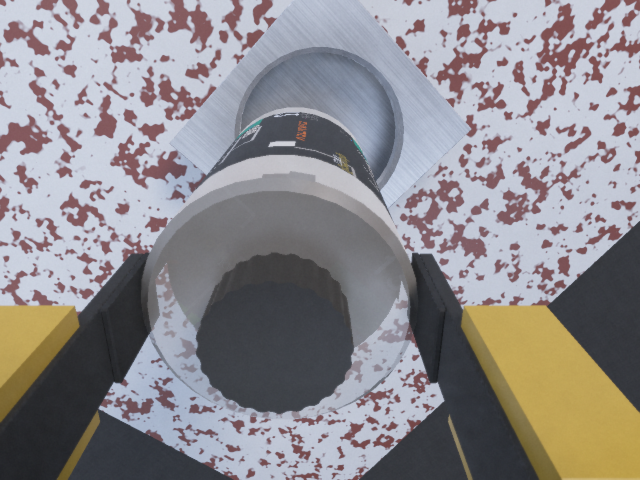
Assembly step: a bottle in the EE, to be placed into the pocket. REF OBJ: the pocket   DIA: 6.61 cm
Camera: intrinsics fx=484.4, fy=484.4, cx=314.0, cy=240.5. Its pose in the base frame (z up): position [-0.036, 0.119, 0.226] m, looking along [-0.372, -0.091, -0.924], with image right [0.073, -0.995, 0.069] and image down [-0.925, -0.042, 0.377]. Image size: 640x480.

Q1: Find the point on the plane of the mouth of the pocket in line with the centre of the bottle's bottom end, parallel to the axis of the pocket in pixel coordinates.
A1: (296, 173)
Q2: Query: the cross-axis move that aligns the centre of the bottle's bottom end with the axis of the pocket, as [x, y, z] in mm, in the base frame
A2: [15.6, -9.0, 0.0]
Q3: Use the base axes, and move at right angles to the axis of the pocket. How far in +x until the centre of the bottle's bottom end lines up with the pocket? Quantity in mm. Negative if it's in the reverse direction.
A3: 15.6
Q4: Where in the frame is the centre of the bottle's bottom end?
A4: (296, 178)
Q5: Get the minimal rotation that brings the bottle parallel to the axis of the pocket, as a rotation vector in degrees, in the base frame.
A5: [4, 1, 0]
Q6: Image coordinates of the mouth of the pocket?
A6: (320, 138)
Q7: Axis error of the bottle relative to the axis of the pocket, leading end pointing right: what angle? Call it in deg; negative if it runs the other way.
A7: 4
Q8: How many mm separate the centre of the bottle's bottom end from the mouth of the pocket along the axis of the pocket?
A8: Unclear when looking along the axis: about 0 to 22 mm. A side view would settle it.
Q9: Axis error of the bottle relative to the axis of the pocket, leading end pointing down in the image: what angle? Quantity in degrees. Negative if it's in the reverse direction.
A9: 0
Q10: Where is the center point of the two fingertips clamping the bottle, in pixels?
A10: (282, 284)
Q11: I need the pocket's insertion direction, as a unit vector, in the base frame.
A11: [0.00, 0.00, -1.00]
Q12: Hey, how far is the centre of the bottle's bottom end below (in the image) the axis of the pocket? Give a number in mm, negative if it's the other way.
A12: 14.9
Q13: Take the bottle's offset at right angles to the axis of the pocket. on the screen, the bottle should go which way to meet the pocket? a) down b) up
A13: b
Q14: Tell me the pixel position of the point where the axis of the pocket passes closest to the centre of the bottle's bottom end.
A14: (321, 141)
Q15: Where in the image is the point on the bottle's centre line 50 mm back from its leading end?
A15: (291, 221)
